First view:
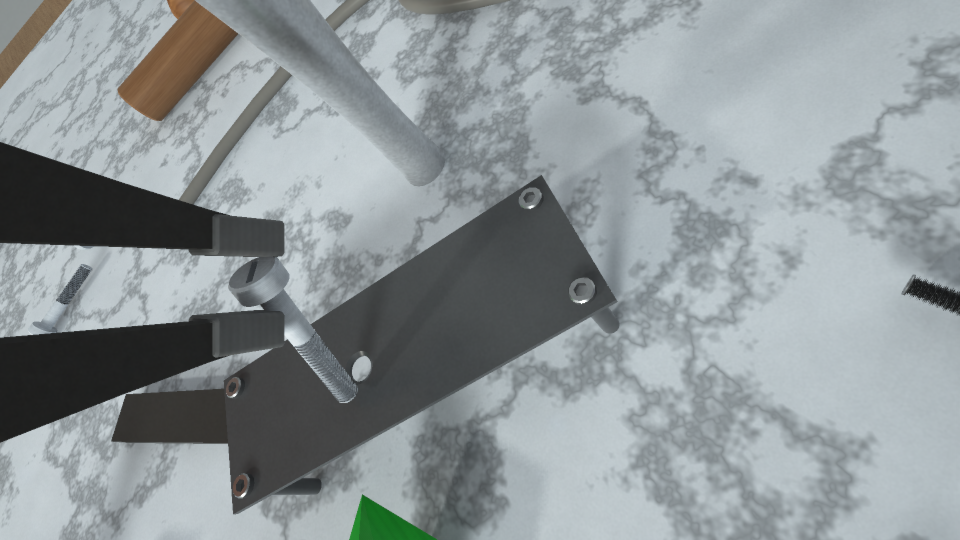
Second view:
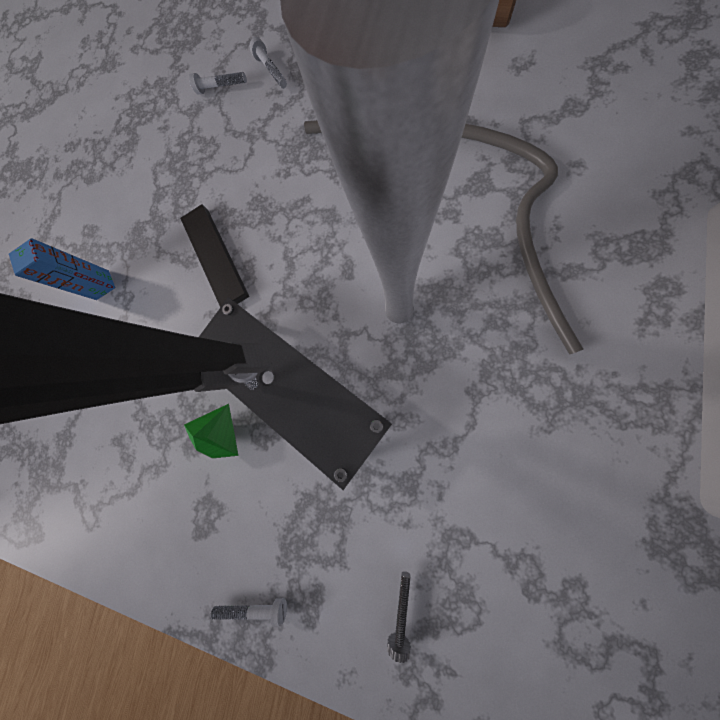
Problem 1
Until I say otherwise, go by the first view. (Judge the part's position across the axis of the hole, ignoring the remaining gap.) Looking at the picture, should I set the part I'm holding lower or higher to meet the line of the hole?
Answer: higher

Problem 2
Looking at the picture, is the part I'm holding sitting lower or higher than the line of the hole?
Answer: lower

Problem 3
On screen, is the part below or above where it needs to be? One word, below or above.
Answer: below

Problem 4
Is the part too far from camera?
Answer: No

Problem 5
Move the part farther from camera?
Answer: Yes

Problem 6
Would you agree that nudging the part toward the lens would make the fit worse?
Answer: Yes

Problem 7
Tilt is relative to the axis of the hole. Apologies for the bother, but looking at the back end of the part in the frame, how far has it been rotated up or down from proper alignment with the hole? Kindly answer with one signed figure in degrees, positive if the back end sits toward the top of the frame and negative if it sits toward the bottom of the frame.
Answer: +26.4°
